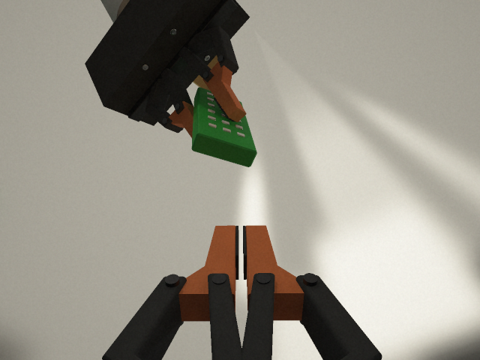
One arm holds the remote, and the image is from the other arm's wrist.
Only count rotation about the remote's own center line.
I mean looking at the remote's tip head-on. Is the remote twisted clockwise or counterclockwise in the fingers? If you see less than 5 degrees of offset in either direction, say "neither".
Counterclockwise
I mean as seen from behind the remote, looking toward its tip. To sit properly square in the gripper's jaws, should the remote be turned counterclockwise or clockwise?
Counterclockwise
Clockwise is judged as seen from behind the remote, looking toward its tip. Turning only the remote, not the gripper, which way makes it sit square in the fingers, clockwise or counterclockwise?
Counterclockwise
